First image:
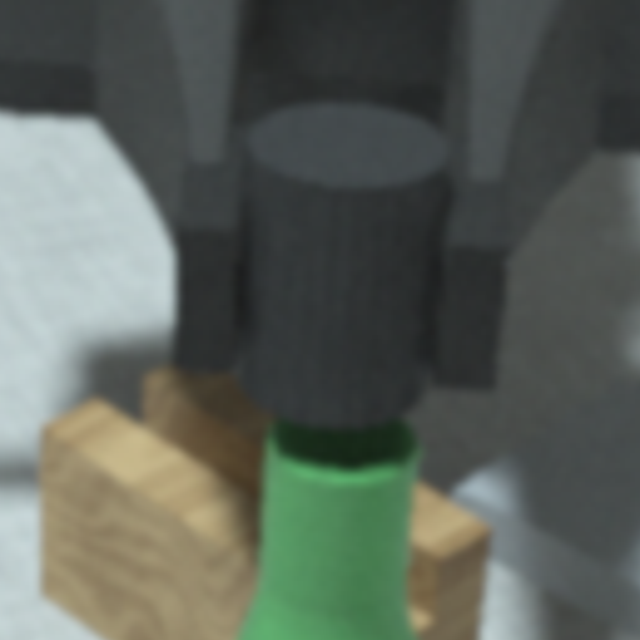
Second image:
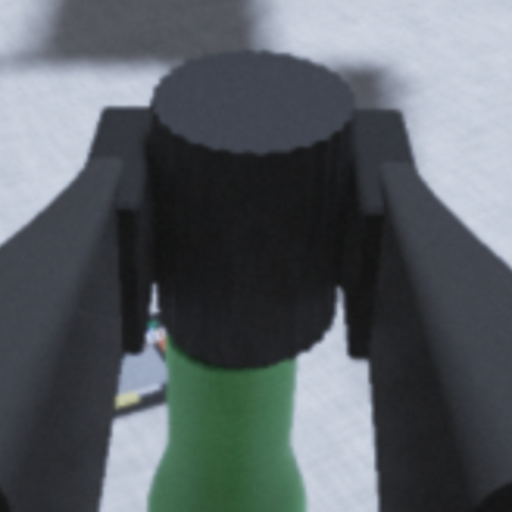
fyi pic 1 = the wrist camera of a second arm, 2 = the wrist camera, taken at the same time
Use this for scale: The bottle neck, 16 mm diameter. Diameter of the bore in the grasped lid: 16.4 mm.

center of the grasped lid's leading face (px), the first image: [332, 378]
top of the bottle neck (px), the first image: [343, 436]
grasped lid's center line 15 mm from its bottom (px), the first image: [340, 252]
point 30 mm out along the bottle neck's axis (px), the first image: [361, 188]
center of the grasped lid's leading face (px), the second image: [246, 305]
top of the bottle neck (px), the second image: [233, 326]
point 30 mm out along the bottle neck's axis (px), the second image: [237, 103]
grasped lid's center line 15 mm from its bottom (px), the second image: [250, 198]
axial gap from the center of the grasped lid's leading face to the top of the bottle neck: 5.5 mm
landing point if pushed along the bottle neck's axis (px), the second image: [245, 341]
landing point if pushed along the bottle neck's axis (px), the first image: [329, 421]
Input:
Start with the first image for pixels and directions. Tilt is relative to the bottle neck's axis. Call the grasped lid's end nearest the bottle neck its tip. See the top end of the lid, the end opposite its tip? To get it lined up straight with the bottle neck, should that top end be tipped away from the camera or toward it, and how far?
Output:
Toward the camera, 3 degrees.
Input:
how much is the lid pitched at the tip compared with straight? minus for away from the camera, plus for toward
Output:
+3°
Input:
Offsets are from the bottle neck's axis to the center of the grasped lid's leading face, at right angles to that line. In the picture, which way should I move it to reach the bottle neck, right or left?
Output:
right
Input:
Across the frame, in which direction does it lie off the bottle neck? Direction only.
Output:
left
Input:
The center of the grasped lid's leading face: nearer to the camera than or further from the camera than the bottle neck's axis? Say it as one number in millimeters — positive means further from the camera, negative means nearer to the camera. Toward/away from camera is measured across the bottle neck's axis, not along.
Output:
2.7
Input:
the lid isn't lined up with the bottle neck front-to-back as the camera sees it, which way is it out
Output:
back, away from the camera
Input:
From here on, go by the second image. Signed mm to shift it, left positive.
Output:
1.5 mm
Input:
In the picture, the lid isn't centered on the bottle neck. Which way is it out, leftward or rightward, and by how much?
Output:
Rightward, 1.5 mm
